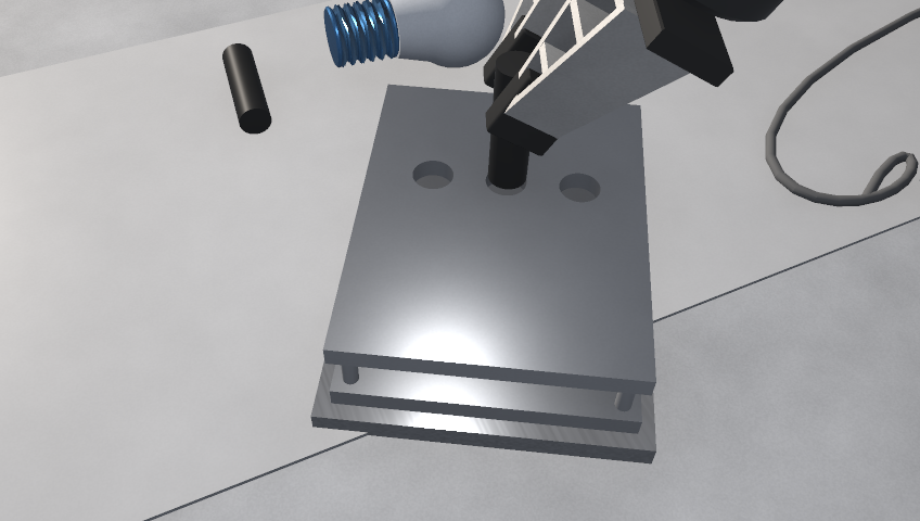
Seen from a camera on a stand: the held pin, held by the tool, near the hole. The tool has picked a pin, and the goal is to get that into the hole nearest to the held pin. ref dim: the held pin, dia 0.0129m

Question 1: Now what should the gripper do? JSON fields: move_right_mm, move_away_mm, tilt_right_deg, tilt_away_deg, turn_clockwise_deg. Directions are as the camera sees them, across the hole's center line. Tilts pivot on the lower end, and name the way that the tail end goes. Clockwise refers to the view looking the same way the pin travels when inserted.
{"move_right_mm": -0.2, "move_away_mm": -0.3, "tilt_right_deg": 0, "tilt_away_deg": 0, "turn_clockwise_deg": 0}
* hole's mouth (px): (506, 181)
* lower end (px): (507, 175)
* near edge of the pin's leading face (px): (506, 189)
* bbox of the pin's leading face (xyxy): [487, 162, 526, 189]
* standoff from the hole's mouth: 0.0022 m
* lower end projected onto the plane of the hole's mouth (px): (506, 180)
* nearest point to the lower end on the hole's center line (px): (506, 176)
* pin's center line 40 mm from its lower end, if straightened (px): (516, 77)
